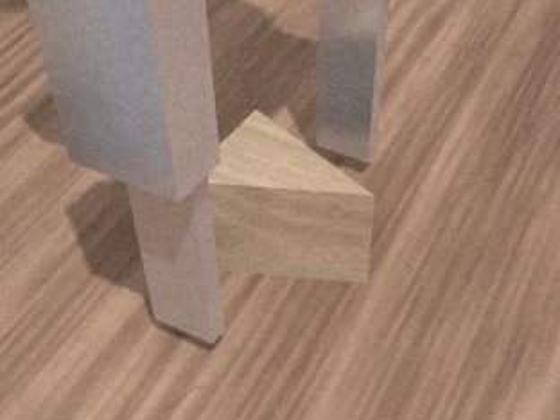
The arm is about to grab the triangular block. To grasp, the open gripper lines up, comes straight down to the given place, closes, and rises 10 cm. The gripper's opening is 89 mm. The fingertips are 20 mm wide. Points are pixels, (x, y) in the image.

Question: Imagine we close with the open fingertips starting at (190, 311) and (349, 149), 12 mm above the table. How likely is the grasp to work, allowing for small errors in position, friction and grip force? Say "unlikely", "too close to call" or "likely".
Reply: likely
